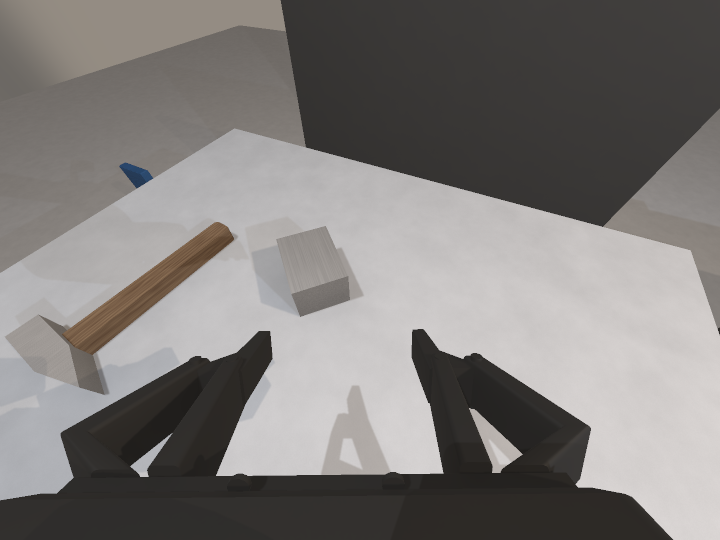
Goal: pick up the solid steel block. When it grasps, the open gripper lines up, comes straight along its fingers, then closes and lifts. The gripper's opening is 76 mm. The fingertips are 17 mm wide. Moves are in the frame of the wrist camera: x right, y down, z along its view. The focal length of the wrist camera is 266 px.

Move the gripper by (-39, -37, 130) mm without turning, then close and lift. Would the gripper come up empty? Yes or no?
Yes

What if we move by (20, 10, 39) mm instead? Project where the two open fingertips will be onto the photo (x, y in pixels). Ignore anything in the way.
(318, 343) and (429, 342)

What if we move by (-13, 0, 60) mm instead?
(280, 323) and (379, 322)
